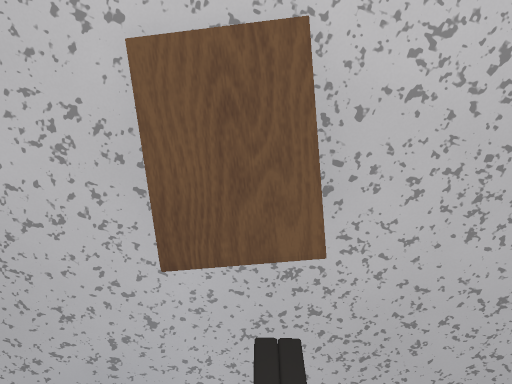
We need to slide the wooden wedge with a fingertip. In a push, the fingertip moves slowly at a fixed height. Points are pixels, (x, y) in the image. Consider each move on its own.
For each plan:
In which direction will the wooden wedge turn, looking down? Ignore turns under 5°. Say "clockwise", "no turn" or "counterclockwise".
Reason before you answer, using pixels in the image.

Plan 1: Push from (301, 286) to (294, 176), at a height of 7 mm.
Center of mass: (235, 174)
Looking along the push, its line passes 19 mm right of the center of mass.
Pushing on the right turns it counterclockwise.
Answer: counterclockwise

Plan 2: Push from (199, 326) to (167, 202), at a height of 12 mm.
Center of mass: (235, 174)
Looking along the push, its line passes 22 mm left of the center of mass.
Pushing on the left turns it clockwise.
Answer: clockwise

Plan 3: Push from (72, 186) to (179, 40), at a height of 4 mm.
Center of mass: (235, 174)
Looking along the push, its line passes 37 mm left of the center of mass.
Pushing on the left turns it clockwise.
Answer: clockwise
